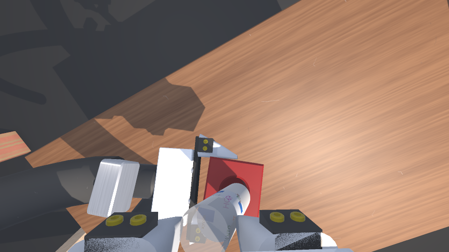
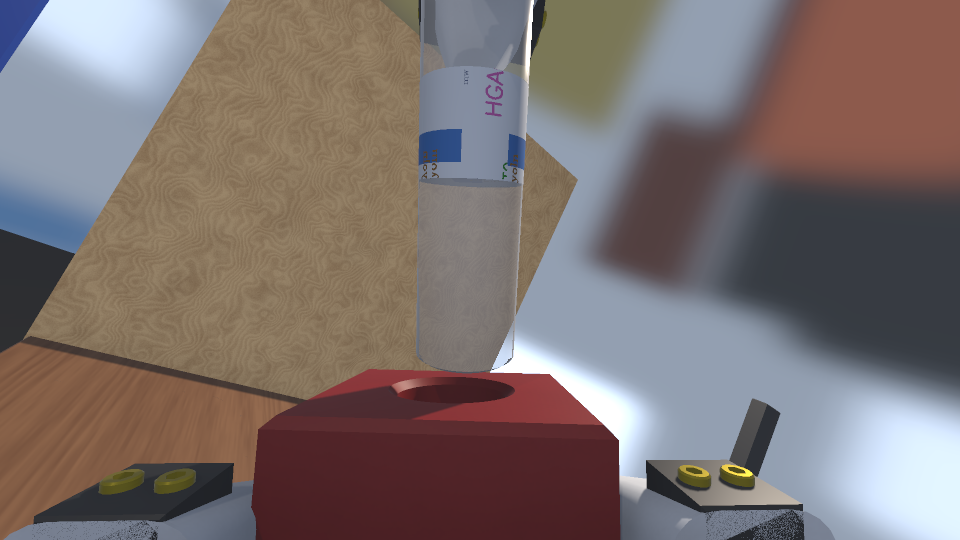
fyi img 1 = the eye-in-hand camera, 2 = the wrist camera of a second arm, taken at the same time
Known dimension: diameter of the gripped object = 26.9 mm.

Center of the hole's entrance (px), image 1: x=234, y=191
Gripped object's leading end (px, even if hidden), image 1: x=237, y=196
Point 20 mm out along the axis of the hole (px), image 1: x=235, y=195
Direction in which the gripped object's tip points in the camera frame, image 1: [0.25, 0.19, 0.95]
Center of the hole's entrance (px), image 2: x=452, y=387
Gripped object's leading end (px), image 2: x=465, y=354
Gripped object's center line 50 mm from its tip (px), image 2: x=471, y=169
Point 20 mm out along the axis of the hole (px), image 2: x=455, y=312
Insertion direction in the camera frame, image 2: [-0.03, 0.99, -0.11]
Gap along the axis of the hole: 8.5 mm
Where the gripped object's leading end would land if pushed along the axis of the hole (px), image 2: x=464, y=386
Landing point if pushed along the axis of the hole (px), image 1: x=236, y=194
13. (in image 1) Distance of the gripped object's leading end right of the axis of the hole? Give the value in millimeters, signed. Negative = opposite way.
2.3
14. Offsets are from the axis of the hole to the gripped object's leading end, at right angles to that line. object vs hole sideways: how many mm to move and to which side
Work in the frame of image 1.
2.3 mm, left
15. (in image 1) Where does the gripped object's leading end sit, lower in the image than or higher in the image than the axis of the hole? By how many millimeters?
Lower, 3.3 mm
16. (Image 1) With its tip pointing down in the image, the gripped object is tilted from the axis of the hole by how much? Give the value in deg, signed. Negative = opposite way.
1.2
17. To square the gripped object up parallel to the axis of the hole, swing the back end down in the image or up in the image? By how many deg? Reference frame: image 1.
Down, 1.2°
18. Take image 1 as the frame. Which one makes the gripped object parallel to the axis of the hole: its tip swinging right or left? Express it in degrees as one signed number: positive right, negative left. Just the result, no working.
-15.2
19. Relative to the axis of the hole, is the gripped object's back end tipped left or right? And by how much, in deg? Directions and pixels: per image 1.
Left, 15.2°
